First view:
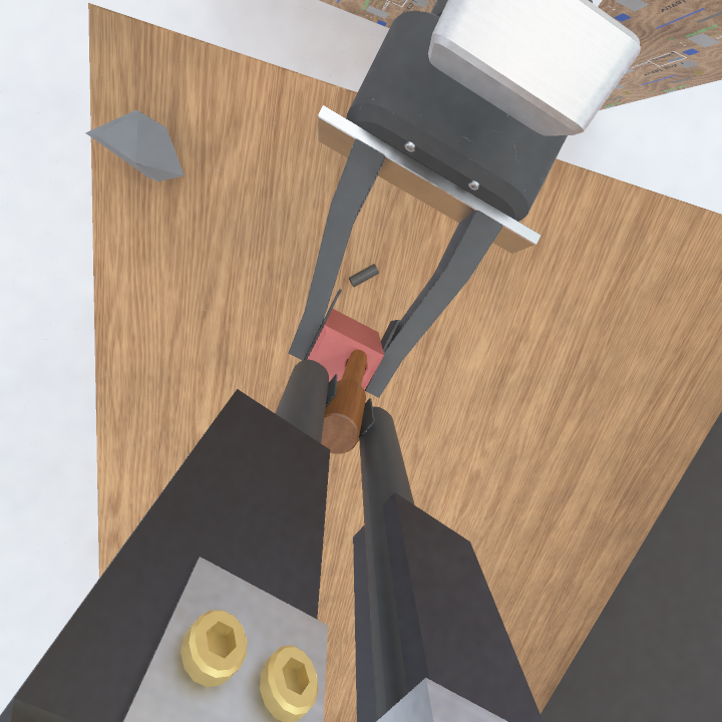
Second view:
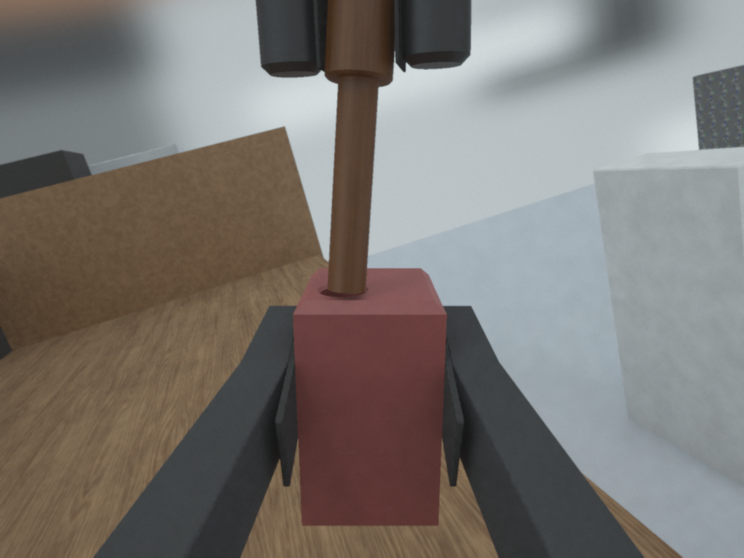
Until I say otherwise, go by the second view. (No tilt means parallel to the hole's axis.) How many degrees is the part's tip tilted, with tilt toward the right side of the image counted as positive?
-4°

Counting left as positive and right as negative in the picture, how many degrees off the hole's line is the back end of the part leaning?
-4°

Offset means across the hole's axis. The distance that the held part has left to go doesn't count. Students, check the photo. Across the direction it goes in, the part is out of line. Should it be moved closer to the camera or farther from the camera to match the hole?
Farther

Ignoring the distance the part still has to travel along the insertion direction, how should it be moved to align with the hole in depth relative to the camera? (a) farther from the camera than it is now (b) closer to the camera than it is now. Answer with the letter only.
a

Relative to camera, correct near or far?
Far

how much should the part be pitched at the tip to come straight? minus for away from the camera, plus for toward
-5°

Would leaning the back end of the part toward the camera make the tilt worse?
No

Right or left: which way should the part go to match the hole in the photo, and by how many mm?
Left, 0.8 mm

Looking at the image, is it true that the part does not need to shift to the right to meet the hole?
Yes

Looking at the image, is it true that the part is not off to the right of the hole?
No
